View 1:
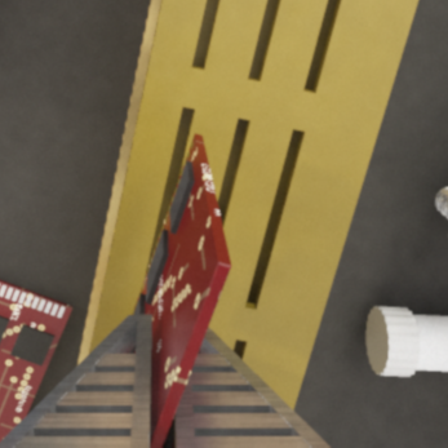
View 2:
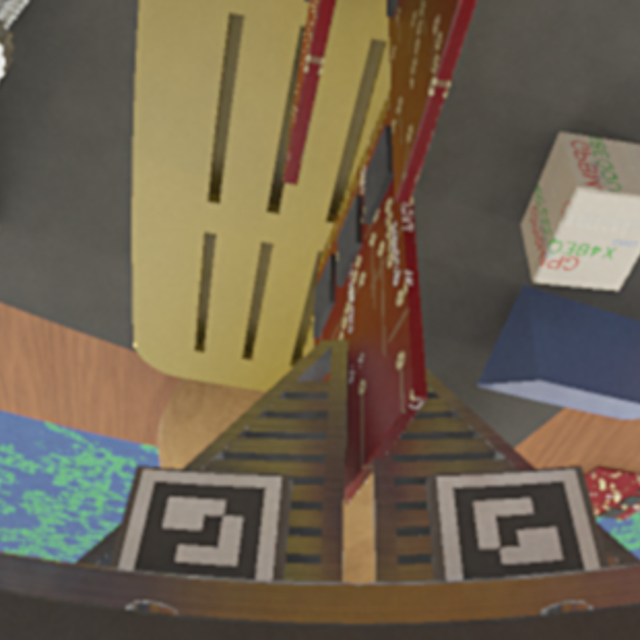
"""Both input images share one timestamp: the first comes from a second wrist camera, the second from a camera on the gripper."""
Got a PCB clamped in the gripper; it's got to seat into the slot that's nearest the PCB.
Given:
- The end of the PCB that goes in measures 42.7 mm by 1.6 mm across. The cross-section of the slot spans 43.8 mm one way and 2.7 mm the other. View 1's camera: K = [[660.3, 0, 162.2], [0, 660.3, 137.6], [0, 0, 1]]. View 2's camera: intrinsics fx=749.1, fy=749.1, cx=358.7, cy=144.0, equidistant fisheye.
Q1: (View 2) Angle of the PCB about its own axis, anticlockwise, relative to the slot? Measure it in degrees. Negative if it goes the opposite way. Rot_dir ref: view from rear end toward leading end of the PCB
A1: -6
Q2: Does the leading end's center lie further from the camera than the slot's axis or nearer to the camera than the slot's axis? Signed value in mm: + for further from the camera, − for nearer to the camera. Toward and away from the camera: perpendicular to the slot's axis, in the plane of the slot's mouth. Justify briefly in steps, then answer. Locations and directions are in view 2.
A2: View 2: leading end at x=356, y=181, slot at x=353, y=140
View 1: leading end at x=165, y=230, slot at x=167, y=202
Let g be the gap along the axis, d the offset away from view 2's camera, and s the offset to the right in view 2
s ≈ 0.8 mm
In view 2 it looks 7.0 mm out along the axis: 0.61 g + 0.79 d = 7.0
In view 1 it looks 5.7 mm out along the axis: 0.36 g - 0.93 d - 0.08 s = 5.7
Solving: g = 13.0 mm, d = -1.2 mm
So: -1.2
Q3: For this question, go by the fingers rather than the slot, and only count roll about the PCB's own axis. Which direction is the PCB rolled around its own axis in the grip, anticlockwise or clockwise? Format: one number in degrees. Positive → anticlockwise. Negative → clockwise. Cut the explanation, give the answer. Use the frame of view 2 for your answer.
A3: -18
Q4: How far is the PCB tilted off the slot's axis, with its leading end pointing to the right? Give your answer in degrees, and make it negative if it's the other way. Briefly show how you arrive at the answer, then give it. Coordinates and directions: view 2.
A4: Leading end at x=356, y=181
50 mm back along its center line: x=355, y=440
If it were straight, that would be at x=350, y=440
The difference has a component of 5.2 px to the right
At about 8.02 px/mm, that's 5.2 / 8.02 = 0.6 mm
Its rear end leans asin(0.6 / 50) = 1° that way, so its leading end points to the left
So: -1
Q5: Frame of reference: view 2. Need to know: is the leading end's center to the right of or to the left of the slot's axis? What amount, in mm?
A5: 0.8 mm right
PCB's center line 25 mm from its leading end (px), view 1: x=165, y=290
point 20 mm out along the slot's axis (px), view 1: x=169, y=239
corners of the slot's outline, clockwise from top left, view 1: x=182, y=106, x=195, y=109, x=153, y=290, x=142, y=288
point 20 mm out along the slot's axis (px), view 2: x=350, y=213
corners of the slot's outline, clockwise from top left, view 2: x=371, y=38, x=387, y=41, x=338, y=224, x=325, y=222
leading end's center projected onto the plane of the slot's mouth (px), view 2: x=357, y=135
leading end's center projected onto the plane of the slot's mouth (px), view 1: x=164, y=207
